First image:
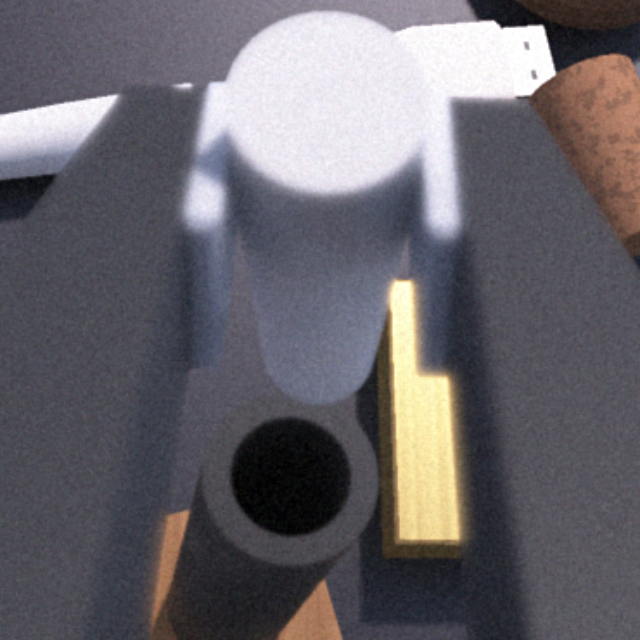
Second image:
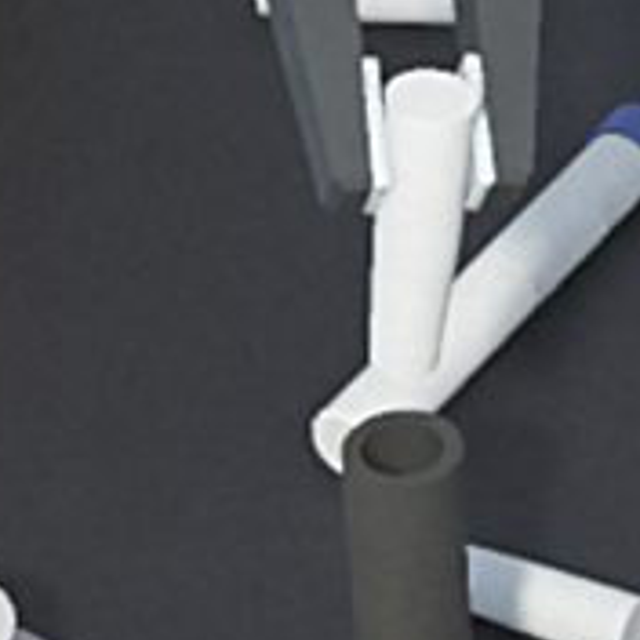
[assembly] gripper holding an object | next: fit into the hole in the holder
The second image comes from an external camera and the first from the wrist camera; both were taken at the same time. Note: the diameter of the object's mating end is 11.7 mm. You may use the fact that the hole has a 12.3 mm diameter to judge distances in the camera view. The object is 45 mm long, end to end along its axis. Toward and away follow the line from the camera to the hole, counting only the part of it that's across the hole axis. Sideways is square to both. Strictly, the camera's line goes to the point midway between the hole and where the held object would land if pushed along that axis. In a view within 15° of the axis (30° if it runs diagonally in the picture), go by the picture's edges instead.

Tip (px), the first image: [318, 351]
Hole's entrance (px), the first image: [291, 476]
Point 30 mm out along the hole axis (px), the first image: [335, 386]
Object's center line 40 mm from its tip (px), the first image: [326, 136]
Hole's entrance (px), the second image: [401, 448]
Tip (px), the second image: [404, 358]
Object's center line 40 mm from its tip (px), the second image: [429, 125]
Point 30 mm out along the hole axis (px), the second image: [391, 286]
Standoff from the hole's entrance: 21.4 mm
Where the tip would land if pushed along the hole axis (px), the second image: [411, 473]
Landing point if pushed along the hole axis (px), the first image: [289, 419]
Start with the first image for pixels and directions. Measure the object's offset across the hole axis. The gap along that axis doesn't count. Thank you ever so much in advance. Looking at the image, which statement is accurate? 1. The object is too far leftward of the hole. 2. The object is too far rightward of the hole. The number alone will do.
1
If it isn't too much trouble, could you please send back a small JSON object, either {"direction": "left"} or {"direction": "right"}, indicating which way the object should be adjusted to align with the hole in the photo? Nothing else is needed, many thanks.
{"direction": "right"}
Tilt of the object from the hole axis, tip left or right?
Right
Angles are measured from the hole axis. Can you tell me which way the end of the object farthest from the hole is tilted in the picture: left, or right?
Left
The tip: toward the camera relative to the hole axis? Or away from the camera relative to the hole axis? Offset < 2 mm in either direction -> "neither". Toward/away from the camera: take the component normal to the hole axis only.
Away
